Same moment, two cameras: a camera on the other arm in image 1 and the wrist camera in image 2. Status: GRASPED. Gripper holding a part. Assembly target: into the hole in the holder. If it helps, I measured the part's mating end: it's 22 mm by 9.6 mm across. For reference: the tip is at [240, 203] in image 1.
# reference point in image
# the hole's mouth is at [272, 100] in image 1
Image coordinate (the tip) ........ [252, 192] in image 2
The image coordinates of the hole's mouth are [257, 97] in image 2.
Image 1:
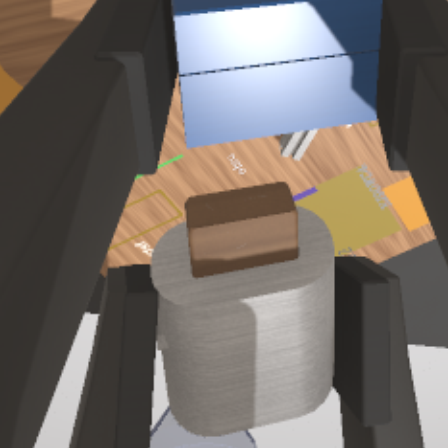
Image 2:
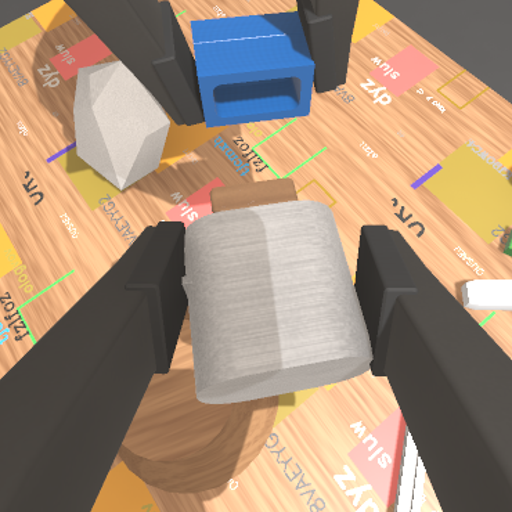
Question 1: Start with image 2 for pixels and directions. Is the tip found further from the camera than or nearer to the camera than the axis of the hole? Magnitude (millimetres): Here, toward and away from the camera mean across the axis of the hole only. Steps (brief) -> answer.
Image 2: tip at [252, 192], hole at [257, 97]
Image 1: tip at [240, 203], hole at [272, 100]
Let g be the gap along the axis, d the offset away from image 2's camera, and s the offset to the right in image 2
s ≈ -6.7 mm
In image 2 it looks 23.5 mm out along the axis: 0.7 g + 0.71 d + 0.03 s = 23.5
In image 1 it looks 20.3 mm out along the axis: 0.82 g - 0.57 d - 0.04 s = 20.3
Solving: g = 28.3 mm, d = 5.5 mm
Answer: further, 5.5 mm
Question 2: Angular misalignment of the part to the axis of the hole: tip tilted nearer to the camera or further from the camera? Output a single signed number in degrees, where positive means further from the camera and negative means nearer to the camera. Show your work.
Tip at [252, 192]
30 mm back along its center line: [271, 295]
If it were straight, that would be at [271, 296]
The difference has a component of 1.1 px nearer to the camera
At about 1.54 px/mm, that's 1.1 / 1.54 = 0.7 mm
Its rear end leans asin(0.7 / 30) = 1° that way, so its tip points further from the camera
Answer: 1
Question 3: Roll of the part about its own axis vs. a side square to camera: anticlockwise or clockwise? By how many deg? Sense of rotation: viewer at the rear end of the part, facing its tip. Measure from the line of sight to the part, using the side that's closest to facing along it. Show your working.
Across its tip, its midline runs from [212, 198] to [290, 187]
Square to the camera, that would run from [213, 199] to [290, 185]
So it's rolled about 4° clockwise
Answer: clockwise, 4°
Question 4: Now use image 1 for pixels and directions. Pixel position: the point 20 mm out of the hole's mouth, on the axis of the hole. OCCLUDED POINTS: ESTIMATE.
[275, 188]
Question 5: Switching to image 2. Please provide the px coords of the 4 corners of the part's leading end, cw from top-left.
[211, 187], [290, 176], [289, 197], [214, 207]
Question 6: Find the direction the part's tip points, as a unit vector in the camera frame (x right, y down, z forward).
[-0.19, -0.84, 0.51]
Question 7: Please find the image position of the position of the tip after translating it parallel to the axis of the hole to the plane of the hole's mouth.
[237, 115]
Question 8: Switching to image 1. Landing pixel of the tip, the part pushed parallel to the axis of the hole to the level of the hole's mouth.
[233, 86]
